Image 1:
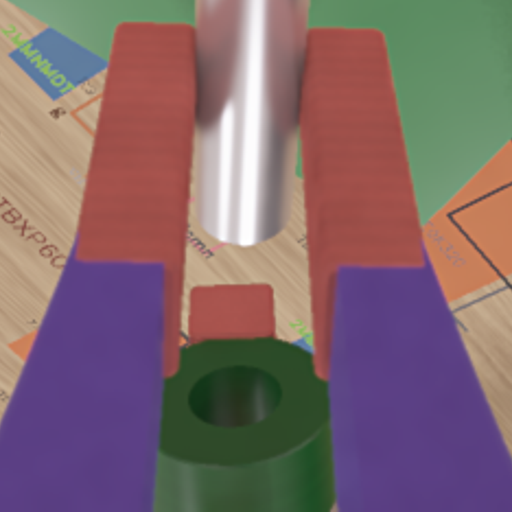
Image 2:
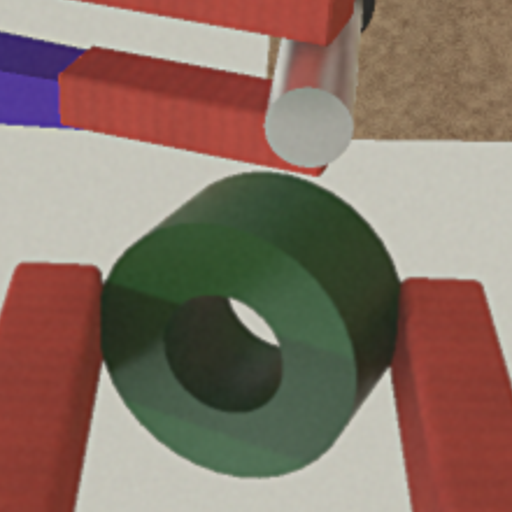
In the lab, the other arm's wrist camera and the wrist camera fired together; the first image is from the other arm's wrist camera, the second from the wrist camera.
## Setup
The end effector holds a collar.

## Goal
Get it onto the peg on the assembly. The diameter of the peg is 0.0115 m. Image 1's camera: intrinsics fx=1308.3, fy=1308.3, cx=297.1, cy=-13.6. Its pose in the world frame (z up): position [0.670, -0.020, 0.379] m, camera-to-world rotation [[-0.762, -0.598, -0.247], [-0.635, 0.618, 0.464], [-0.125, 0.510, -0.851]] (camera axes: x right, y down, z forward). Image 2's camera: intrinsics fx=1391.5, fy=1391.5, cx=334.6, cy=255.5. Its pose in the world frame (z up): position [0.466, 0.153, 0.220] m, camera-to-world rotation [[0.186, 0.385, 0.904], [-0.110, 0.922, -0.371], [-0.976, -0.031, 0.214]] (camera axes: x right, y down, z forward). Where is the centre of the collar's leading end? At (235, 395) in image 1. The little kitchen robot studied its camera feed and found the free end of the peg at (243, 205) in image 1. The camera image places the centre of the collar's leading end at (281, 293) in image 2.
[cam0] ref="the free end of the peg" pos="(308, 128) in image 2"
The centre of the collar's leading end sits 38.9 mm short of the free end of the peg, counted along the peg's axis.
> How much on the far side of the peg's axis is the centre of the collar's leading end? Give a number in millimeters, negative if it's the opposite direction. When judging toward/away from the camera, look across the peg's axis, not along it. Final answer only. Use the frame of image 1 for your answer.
-0.4

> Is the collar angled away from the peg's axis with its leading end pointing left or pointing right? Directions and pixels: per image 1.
left

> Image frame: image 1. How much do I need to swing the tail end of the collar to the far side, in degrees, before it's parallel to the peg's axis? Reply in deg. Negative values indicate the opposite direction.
19

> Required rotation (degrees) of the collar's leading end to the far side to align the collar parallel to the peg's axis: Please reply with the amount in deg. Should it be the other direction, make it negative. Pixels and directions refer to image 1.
-19
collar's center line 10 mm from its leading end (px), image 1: (239, 454)
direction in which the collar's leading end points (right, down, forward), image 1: [-0.05, -0.93, -0.36]
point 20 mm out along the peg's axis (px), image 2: (298, 204)
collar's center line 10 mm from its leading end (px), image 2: (242, 334)
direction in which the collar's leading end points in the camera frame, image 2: [0.36, -0.39, 0.85]
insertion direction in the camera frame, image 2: [0.05, -0.53, 0.85]
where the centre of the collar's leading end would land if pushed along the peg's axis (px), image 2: (305, 127)
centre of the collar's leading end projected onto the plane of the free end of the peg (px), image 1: (243, 208)
